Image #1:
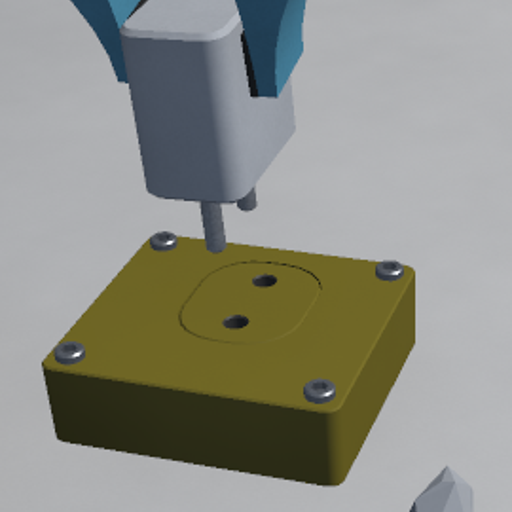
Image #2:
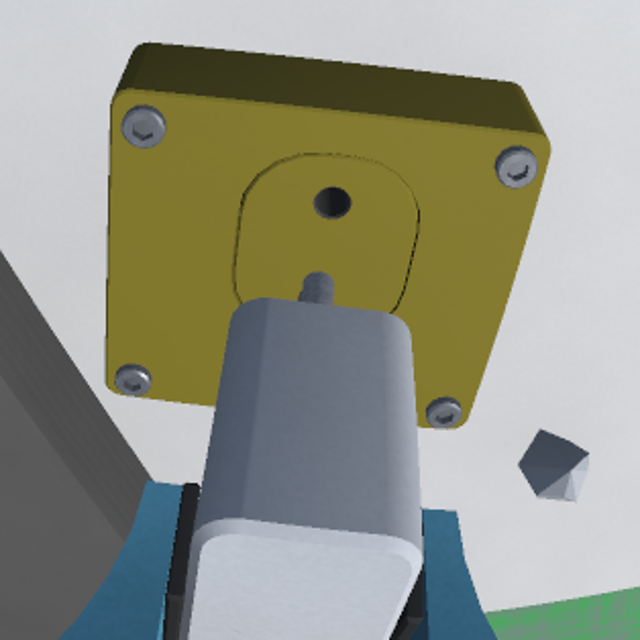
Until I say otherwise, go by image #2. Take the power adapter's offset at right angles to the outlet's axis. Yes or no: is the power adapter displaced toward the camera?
No

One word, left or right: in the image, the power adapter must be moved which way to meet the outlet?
right

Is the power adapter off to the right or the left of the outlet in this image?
The left

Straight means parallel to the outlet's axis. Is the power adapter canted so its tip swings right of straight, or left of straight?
Right

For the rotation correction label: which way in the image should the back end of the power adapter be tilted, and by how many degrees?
Right, 1.8°
